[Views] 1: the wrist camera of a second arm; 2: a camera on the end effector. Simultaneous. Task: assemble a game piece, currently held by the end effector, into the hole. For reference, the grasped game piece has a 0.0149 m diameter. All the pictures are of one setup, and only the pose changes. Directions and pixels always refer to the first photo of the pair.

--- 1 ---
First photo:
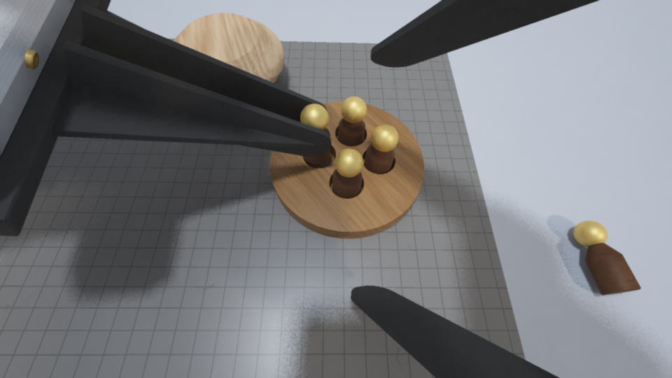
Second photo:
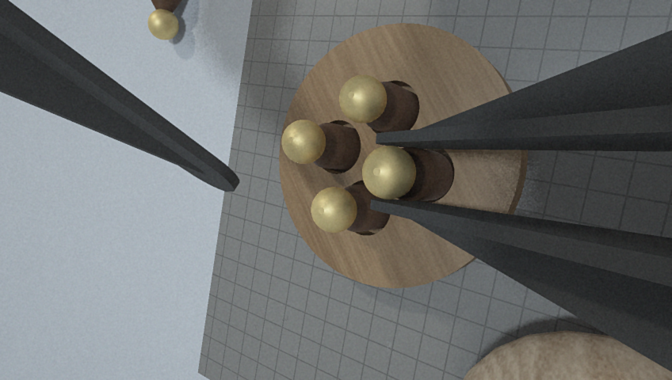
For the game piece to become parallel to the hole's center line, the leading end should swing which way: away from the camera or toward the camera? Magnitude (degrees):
0.0 degrees

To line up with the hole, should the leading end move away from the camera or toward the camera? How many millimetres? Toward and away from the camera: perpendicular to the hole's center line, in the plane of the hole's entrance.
toward, 0.5 mm
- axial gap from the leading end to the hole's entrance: 0.3 mm

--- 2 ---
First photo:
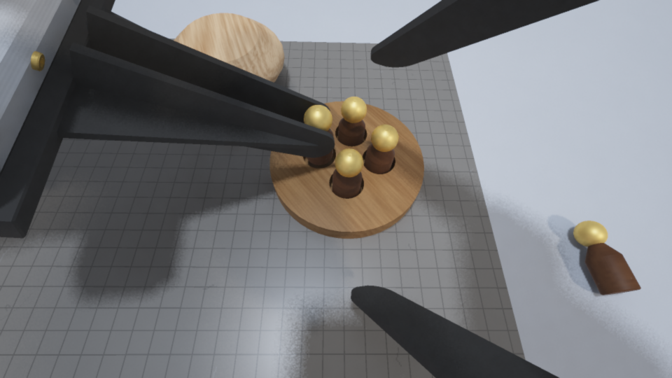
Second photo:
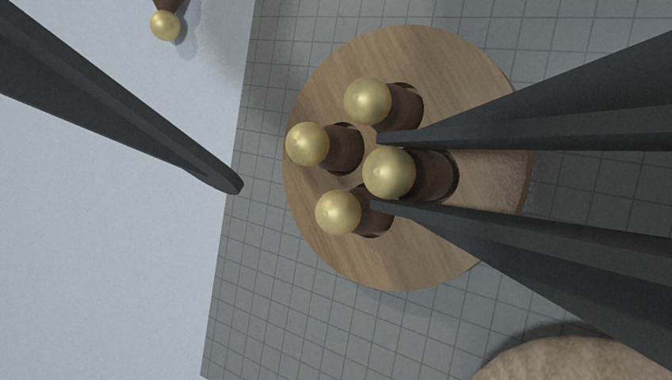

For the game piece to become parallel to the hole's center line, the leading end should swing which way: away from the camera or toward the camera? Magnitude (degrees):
0.0 degrees

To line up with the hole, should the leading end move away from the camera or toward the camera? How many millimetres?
0.0 mm
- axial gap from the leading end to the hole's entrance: 0.2 mm

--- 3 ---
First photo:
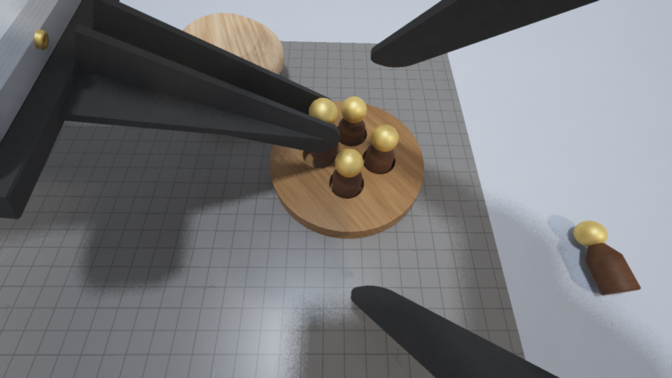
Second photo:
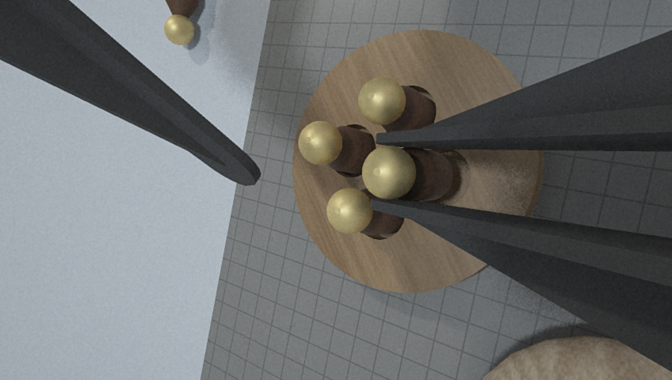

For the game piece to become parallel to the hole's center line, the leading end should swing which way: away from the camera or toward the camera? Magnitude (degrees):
away, 2.8 degrees

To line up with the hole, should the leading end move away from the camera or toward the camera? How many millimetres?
0.0 mm
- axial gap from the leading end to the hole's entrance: 3.0 mm

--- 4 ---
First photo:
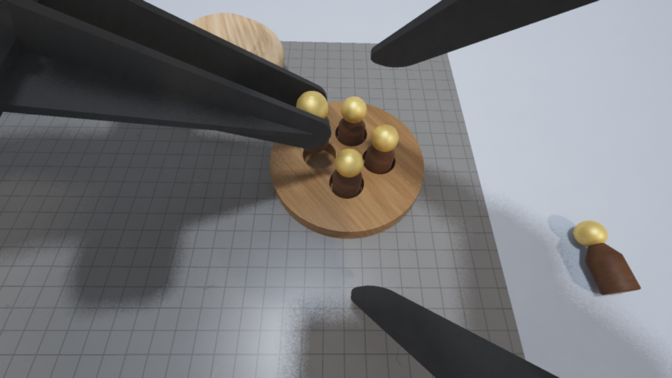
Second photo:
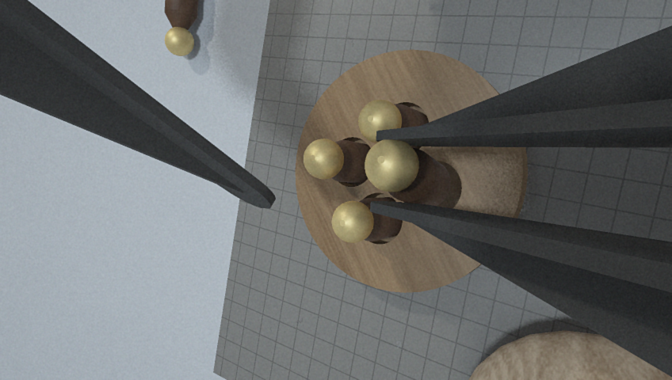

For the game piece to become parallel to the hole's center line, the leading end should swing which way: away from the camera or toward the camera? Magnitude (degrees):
toward, 9.1 degrees

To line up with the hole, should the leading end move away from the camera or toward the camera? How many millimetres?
away, 1.3 mm
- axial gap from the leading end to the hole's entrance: 14.7 mm
